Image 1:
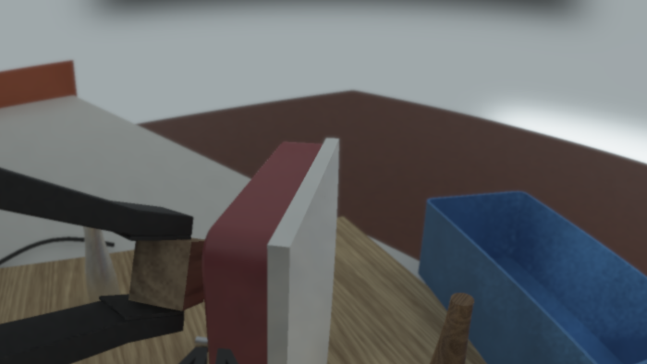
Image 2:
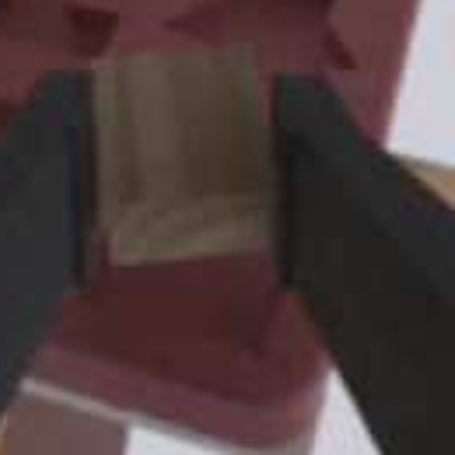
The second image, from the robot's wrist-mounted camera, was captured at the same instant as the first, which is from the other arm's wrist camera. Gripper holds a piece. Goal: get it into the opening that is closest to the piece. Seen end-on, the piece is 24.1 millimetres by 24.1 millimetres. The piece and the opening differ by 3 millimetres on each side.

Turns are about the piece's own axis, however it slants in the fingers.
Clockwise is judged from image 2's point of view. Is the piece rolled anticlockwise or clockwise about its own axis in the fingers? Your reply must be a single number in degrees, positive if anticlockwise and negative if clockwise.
7
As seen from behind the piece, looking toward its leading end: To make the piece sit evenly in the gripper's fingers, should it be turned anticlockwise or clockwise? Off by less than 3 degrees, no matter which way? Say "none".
clockwise
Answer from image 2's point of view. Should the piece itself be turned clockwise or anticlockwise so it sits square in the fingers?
clockwise
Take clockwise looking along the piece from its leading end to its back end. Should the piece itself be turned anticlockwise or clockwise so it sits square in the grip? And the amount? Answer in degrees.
anticlockwise, 7 degrees
